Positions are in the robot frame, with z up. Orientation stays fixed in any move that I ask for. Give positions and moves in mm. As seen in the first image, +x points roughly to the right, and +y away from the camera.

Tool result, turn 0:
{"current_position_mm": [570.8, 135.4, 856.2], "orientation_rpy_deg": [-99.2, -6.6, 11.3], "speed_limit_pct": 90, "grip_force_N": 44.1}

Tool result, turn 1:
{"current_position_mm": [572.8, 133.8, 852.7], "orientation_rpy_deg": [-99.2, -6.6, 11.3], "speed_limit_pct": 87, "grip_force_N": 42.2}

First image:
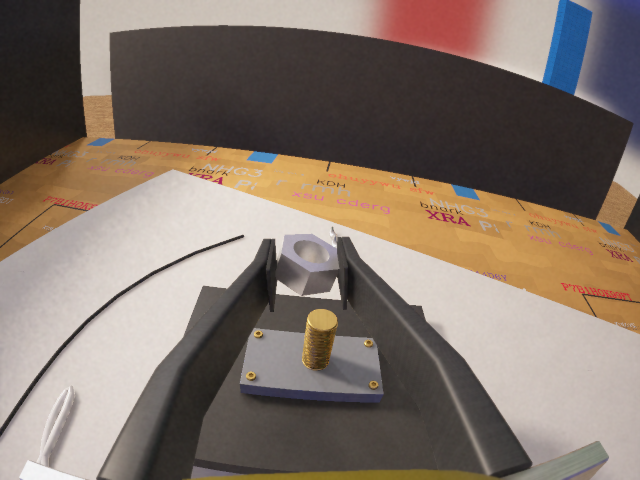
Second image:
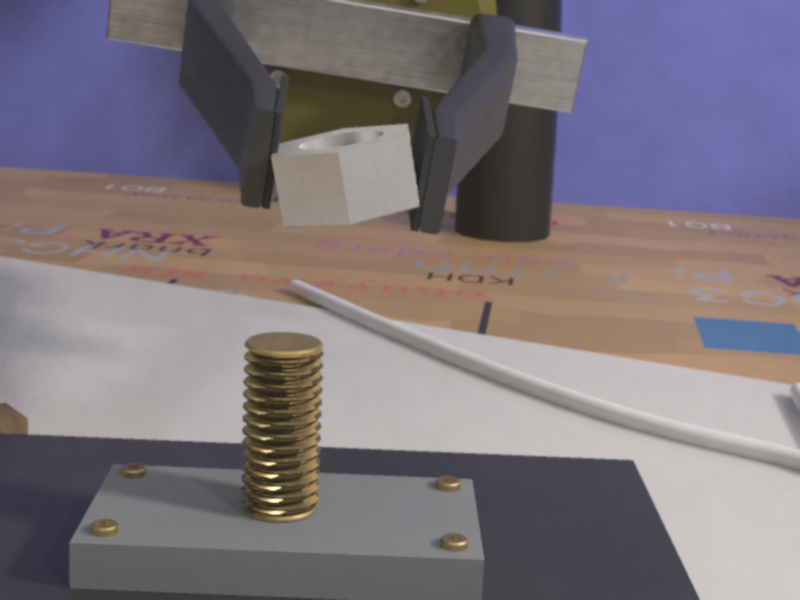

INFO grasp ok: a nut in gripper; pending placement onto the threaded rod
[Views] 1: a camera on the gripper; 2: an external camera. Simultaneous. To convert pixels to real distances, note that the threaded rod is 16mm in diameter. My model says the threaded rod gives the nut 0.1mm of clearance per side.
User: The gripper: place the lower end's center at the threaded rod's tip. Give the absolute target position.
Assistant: [585.2, 135.0, 825.7]
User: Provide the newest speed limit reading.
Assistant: 87%
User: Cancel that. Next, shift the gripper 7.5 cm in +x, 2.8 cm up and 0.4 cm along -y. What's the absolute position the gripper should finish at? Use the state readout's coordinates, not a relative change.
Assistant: [647.8, 129.8, 880.7]
